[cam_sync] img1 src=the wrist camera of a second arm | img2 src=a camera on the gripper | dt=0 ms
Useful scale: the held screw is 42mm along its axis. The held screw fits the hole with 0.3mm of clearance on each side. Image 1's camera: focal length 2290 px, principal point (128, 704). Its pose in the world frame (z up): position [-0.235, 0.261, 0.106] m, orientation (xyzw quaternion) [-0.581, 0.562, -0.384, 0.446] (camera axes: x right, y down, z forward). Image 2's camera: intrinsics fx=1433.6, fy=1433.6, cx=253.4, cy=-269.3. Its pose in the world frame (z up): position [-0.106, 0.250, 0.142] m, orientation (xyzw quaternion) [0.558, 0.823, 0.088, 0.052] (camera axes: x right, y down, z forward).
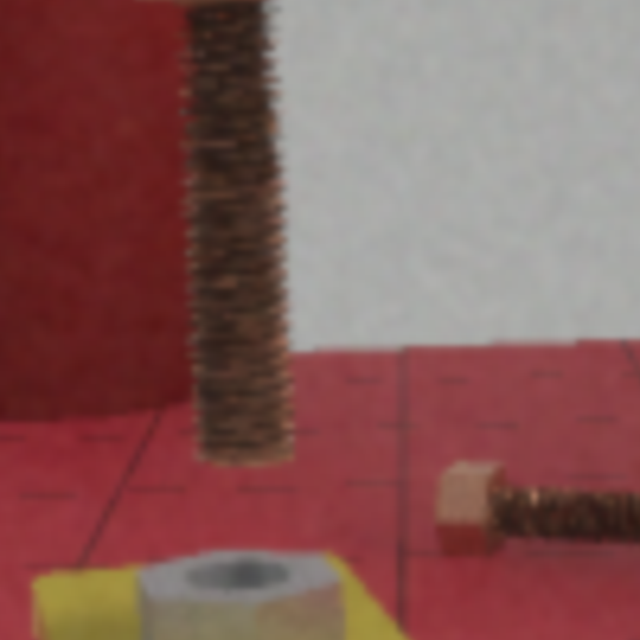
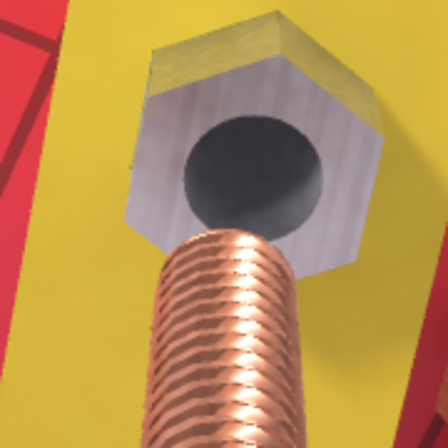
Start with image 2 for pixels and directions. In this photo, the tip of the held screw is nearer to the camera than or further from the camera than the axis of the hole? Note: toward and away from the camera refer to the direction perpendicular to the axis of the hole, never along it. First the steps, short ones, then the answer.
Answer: Image 2: leading end at (225, 289), hole at (253, 179)
Image 1: leading end at (245, 457), hole at (238, 575)
Let g be the gap along the axis, d the offset away from image 2's camera, and s the offset to the right in image 2
s ≈ -1.7 mm
In image 2 it looks 5.8 mm out along the axis: 0.49 g + 0.87 d + 0.02 s = 5.8
In image 1 it looks 9.0 mm out along the axis: 0.97 g + 0.24 d - 0.09 s = 9.0
Solving: g = 8.7 mm, d = 1.8 mm
So: Further
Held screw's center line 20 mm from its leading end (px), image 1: (234, 191)
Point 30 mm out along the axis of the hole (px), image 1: (221, 176)
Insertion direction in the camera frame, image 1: [0.06, 0.95, 0.31]
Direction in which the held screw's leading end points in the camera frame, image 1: [0.06, 0.95, 0.31]
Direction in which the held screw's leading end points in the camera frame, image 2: [-0.01, -0.20, 0.98]
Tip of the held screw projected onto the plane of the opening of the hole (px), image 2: (226, 206)
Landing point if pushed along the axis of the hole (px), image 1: (250, 567)

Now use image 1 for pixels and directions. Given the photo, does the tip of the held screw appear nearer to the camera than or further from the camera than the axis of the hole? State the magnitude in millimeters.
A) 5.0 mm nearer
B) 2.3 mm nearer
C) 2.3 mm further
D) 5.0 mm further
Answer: C
